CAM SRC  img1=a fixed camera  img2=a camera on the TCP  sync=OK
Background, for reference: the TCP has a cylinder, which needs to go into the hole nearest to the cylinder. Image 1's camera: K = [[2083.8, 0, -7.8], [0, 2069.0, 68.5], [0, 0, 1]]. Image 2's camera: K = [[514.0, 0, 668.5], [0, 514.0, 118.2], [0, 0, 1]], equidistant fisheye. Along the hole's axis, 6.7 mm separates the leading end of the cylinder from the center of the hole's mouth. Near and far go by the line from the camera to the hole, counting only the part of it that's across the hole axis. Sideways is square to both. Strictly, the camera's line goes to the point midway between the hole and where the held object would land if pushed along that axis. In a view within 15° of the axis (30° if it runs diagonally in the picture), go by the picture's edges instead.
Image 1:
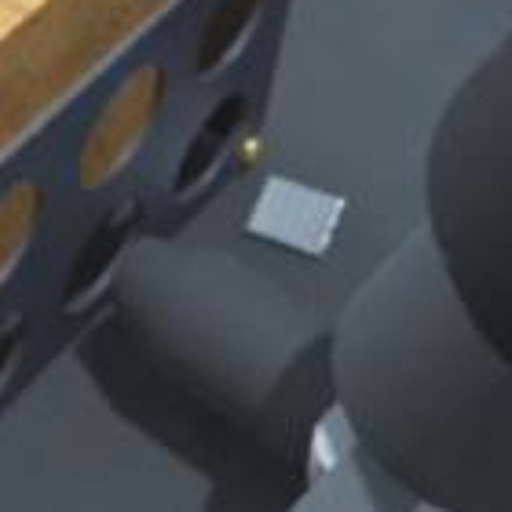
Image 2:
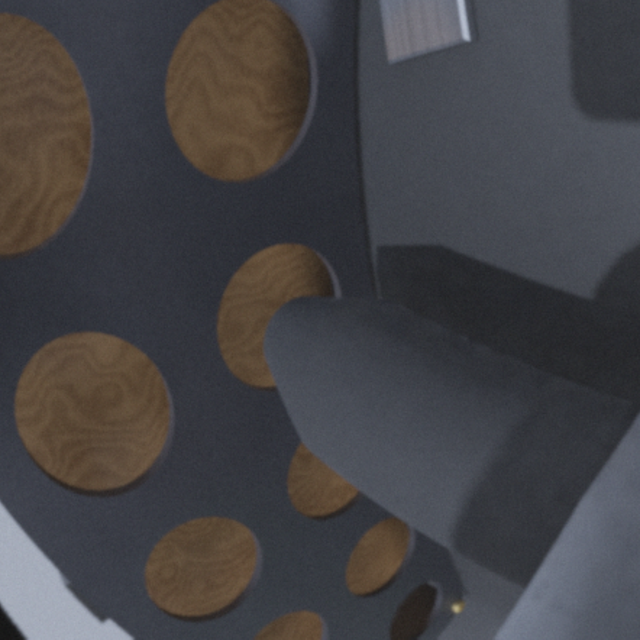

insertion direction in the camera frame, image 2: [-0.95, -0.15, 0.28]
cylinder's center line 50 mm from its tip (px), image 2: (555, 486)
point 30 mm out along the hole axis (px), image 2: (397, 395)
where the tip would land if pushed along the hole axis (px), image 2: (279, 322)
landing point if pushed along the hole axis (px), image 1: (103, 251)

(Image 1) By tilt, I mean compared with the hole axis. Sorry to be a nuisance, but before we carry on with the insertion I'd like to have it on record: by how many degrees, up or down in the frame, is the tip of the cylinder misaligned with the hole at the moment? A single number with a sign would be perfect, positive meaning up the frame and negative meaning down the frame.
+2°

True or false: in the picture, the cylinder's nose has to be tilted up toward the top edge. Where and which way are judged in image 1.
False

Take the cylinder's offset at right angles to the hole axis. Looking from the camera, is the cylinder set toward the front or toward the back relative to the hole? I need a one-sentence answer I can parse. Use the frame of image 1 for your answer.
It is set toward the front.

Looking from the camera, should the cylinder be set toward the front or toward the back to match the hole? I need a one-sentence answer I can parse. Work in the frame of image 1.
It should be set toward the back.

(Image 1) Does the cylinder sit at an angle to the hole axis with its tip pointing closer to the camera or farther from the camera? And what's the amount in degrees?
farther, 1°

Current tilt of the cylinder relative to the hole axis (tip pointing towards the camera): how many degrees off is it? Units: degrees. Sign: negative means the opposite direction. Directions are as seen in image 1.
-1
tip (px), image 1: (129, 267)
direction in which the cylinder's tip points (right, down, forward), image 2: [-0.95, -0.18, 0.27]
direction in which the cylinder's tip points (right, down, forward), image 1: [-0.76, -0.50, 0.42]
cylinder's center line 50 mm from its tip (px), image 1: (324, 399)
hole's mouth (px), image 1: (103, 254)
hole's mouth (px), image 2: (284, 320)
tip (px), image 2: (300, 338)

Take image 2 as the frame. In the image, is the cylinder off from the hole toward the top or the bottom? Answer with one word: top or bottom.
bottom
